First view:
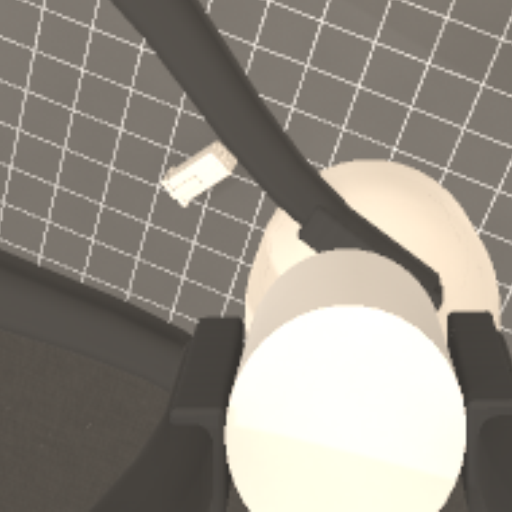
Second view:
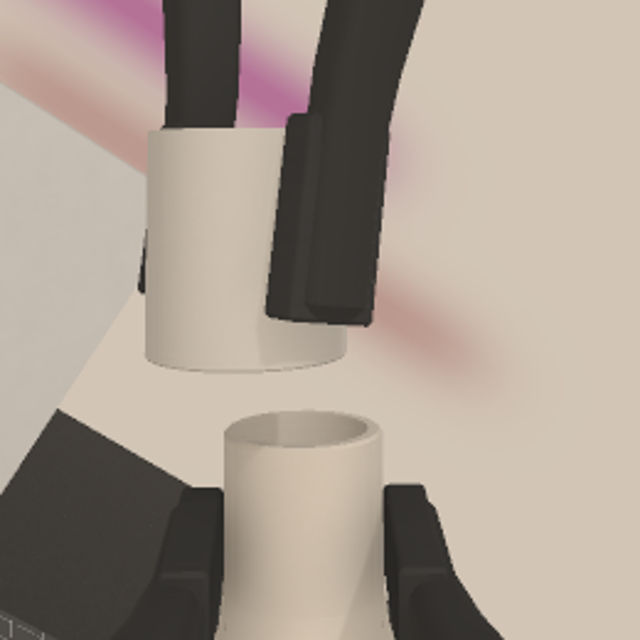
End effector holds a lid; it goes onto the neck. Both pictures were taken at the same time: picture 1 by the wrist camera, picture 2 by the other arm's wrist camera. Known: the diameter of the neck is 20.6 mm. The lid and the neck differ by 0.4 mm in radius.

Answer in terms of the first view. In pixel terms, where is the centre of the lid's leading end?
x=345, y=349
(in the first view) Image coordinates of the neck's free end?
x=383, y=417
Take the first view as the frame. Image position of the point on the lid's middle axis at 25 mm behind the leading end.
x=346, y=423
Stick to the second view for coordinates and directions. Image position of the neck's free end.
x=303, y=427
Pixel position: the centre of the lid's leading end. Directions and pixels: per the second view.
x=246, y=354
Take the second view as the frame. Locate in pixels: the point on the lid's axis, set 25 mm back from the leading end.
x=246, y=146
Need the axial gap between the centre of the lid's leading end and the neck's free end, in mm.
11 mm
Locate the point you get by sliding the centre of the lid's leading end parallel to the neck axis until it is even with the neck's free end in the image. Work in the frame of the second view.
x=246, y=451
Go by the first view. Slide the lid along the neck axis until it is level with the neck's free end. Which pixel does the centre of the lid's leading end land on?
x=345, y=323
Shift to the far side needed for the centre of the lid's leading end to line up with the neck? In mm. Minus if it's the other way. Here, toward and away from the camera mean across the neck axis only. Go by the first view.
+12
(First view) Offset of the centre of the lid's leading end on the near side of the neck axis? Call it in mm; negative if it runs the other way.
+12
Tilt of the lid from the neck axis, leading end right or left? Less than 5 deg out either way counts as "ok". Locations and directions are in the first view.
ok
